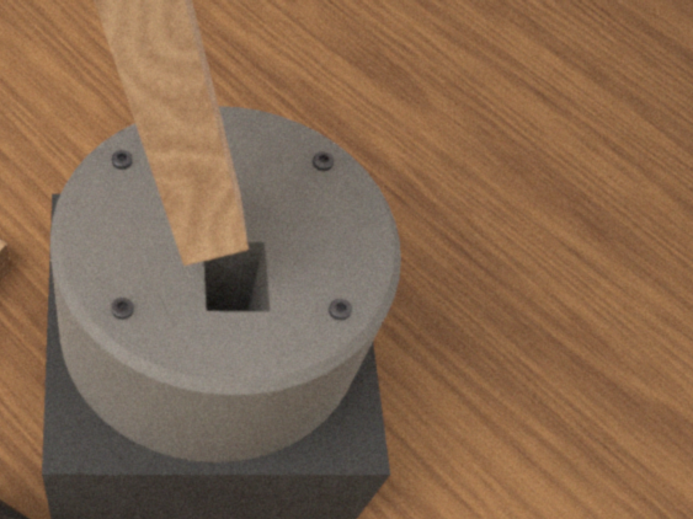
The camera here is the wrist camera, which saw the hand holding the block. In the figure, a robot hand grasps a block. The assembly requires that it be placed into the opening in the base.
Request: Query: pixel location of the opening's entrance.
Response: [236, 276]
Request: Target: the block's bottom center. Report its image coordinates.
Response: [213, 232]
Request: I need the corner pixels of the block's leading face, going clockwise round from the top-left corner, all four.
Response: [183, 214], [238, 200], [245, 250], [187, 265]
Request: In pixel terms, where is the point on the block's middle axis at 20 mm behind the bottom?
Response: [186, 138]
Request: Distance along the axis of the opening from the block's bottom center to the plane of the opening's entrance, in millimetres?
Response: 11.9 mm
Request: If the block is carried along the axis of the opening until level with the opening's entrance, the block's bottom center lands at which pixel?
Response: [207, 270]
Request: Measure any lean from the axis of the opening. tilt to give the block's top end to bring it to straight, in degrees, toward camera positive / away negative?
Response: +10°
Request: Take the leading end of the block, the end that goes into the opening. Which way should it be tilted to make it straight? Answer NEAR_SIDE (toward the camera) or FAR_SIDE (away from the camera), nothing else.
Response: FAR_SIDE
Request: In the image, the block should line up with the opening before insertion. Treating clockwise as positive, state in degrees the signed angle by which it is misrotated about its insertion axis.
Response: -3°
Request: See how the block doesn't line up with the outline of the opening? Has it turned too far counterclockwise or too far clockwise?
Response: counterclockwise
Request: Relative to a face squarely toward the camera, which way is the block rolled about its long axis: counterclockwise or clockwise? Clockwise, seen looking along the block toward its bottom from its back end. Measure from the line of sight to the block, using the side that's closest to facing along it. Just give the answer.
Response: Clockwise
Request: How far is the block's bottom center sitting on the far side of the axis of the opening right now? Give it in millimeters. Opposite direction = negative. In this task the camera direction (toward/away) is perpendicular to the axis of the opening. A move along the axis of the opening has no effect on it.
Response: 0.2
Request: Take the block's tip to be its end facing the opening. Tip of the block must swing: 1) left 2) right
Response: 1
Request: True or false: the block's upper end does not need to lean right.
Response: false
